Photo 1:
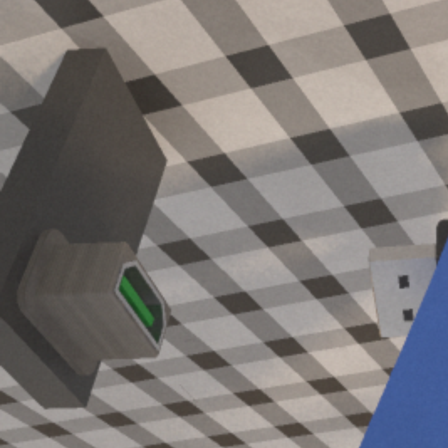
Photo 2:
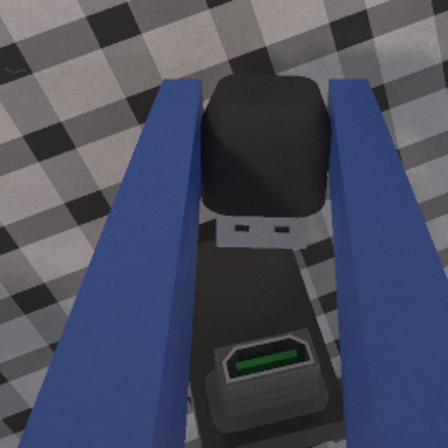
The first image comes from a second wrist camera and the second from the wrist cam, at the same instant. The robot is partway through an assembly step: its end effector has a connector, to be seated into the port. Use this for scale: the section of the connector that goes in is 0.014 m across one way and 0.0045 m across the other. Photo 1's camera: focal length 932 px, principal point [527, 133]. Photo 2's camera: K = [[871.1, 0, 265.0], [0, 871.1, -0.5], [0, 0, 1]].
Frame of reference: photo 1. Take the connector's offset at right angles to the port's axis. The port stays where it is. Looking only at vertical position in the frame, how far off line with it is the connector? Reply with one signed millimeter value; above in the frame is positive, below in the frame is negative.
+0.6 mm

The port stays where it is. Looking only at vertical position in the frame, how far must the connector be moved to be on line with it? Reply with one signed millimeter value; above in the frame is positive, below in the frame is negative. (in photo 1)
-0.6 mm

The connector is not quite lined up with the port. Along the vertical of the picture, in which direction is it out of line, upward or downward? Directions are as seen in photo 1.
Upward

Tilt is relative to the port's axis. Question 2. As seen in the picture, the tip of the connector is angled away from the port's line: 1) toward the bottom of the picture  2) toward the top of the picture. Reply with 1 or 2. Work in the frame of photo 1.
1

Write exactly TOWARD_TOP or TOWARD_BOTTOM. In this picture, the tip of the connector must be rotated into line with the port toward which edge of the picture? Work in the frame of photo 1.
TOWARD_TOP

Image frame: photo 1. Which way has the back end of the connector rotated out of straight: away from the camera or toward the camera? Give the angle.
Away from the camera, 5°

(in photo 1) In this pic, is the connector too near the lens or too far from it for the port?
Too near

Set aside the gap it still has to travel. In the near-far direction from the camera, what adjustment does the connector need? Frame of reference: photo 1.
Move it farther from the camera.
